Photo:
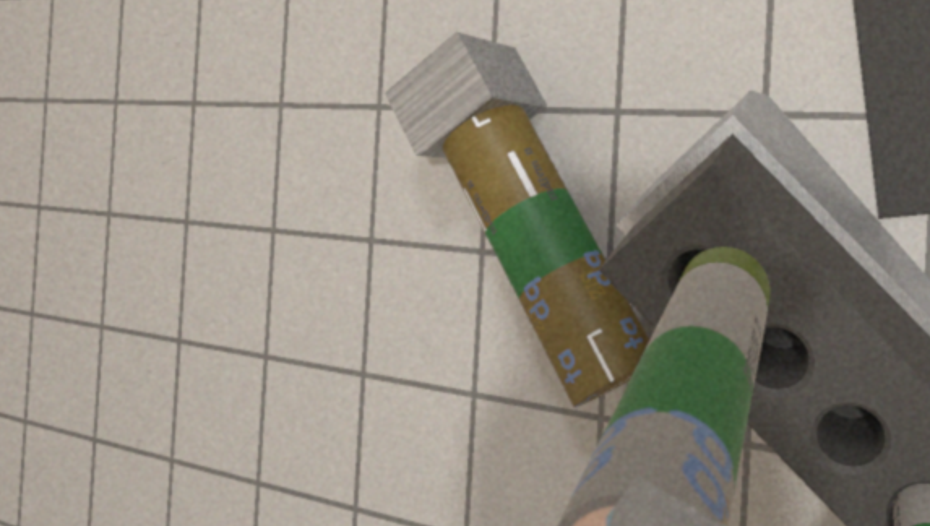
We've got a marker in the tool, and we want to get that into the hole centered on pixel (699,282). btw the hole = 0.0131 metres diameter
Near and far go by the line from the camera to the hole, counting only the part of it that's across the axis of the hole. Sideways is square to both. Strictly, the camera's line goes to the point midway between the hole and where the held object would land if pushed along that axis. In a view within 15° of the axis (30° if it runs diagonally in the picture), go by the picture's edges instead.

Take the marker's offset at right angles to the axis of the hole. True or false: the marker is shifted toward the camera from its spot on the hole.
True

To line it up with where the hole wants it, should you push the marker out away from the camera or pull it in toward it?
Push out

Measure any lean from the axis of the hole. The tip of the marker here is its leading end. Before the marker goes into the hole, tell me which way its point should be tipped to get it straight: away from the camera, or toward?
Toward

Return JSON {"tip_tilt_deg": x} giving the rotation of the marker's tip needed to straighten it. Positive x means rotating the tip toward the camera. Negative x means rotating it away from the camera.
{"tip_tilt_deg": 3}

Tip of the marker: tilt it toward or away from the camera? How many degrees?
Toward, 3°

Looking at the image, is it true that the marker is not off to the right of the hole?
No
